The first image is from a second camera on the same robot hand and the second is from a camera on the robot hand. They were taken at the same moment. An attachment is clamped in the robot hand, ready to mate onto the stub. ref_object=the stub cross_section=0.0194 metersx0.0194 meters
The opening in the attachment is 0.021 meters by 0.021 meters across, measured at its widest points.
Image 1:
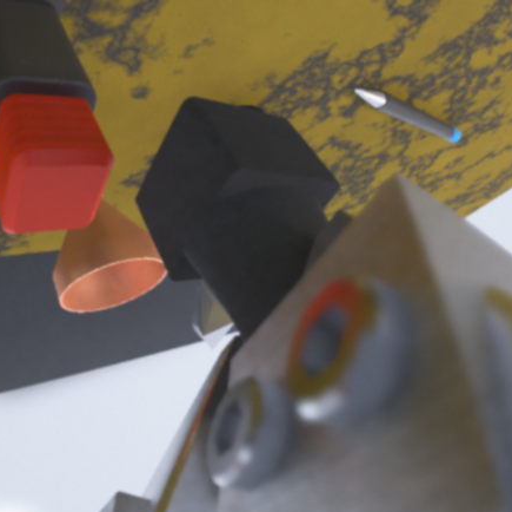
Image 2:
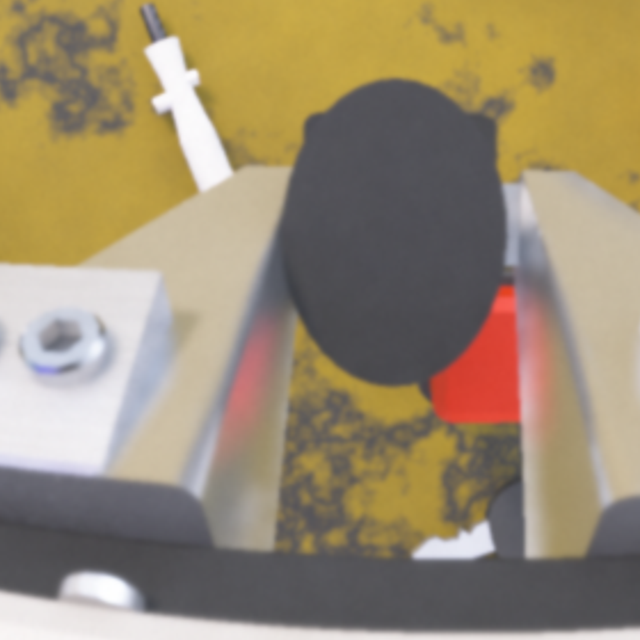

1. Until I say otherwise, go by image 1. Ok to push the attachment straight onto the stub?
Not yet. Tilt the attachment's tail end 3° to the right and 2° away from the viewer, pivoting on its leading end. Shift the attachment 28 mm to the left and 4 mm toward the viewer. Then push it straight on.
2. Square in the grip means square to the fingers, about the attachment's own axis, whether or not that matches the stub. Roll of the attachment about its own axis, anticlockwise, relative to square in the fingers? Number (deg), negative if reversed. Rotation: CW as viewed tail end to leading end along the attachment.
0
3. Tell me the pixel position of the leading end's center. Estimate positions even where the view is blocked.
(211, 158)
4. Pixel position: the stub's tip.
(59, 200)
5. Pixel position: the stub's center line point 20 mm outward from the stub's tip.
(93, 288)
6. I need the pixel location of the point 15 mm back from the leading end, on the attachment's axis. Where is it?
(248, 216)
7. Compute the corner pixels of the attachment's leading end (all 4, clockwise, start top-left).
(185, 93), (291, 118), (231, 207), (131, 203)
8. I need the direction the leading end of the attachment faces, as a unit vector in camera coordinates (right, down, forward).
[-0.50, -0.78, 0.38]
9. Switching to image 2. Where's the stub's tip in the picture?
(498, 362)
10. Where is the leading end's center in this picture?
(400, 202)
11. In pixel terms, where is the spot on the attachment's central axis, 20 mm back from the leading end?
(398, 212)
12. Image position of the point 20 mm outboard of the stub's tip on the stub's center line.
(513, 390)
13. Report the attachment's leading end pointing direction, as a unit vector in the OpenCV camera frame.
[0.07, -0.04, 1.00]
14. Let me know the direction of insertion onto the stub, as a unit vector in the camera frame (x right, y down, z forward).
[0.07, 0.03, 1.00]
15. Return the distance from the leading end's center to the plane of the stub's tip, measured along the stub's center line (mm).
6
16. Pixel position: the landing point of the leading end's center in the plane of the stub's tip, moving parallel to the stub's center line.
(401, 202)
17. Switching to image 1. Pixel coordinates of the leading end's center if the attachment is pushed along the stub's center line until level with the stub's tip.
(198, 139)
